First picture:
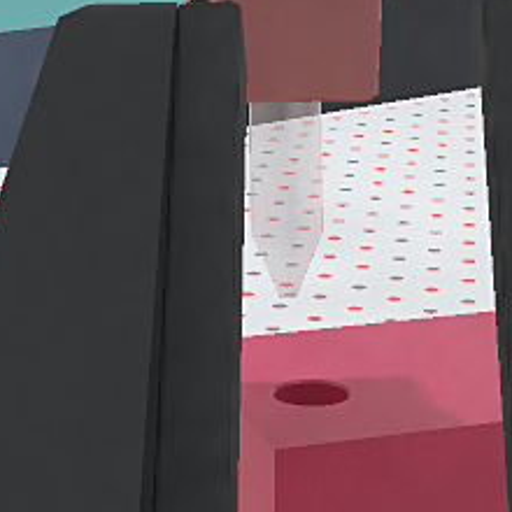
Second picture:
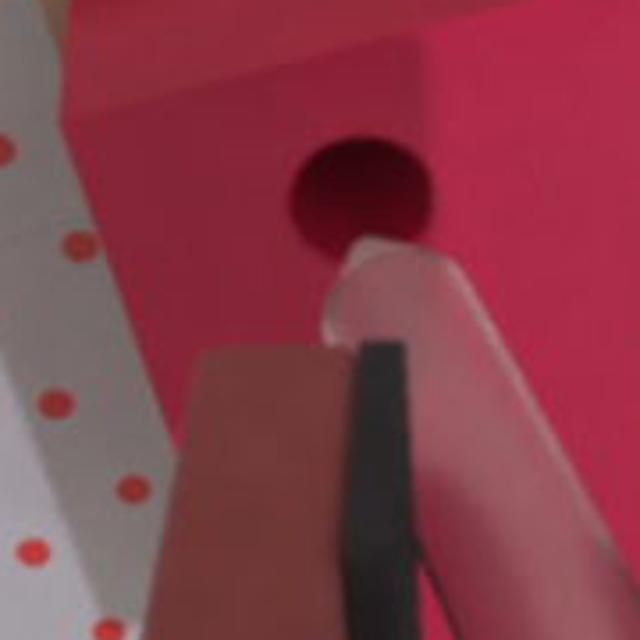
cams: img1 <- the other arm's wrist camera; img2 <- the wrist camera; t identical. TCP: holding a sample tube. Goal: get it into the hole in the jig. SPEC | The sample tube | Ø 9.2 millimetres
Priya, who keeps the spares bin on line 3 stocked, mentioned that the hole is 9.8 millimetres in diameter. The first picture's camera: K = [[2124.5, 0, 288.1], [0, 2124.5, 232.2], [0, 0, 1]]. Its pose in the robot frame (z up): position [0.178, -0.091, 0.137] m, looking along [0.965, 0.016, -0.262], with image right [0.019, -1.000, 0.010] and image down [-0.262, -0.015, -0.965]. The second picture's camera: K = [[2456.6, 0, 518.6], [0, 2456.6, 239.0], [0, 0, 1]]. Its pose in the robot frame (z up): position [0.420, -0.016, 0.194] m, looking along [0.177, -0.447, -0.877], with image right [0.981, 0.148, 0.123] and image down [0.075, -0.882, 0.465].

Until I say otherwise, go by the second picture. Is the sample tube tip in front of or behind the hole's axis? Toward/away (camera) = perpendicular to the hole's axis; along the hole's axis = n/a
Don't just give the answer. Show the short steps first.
The second picture: tip at [368, 254], hole at [361, 203]
The first picture: tip at [288, 295], hole at [311, 392]
Let g be the gap along the axis, d the offset away from the second picture's camera, and s the offset to the right in the second picture
s ≈ -0.1 mm
In the second picture it looks 3.2 mm out along the axis: 0.46 g + 0.89 d = 3.2
In the first picture it looks 12.3 mm out along the axis: 0.94 g + 0.08 d + 0.32 s = 12.3
Solving: g = 13.4 mm, d = -3.3 mm
=> in front
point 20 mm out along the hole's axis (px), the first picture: [313, 244]
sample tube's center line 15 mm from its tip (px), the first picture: [286, 179]
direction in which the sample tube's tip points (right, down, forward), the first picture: [0.02, 0.99, 0.11]
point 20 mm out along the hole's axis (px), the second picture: [383, 351]
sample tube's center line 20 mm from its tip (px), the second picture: [447, 415]
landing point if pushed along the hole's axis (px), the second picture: [354, 161]
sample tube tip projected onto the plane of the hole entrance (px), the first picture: [287, 394]

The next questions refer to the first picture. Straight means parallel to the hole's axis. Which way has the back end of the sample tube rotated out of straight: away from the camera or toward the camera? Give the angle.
Away from the camera, 9°

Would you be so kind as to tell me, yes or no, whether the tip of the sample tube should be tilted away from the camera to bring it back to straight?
Yes
